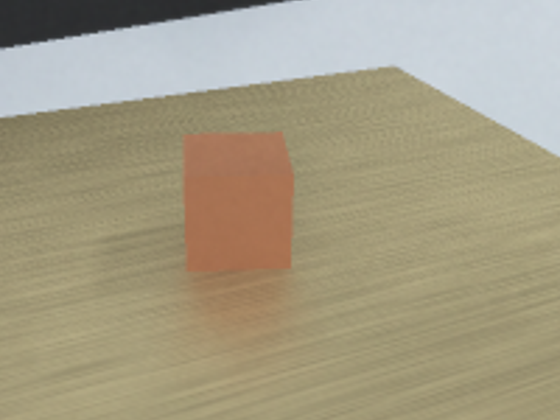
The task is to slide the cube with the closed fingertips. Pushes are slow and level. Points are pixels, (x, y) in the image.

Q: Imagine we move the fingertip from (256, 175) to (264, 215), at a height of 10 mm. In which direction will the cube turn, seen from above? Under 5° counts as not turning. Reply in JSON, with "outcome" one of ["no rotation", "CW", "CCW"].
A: {"outcome": "CW"}
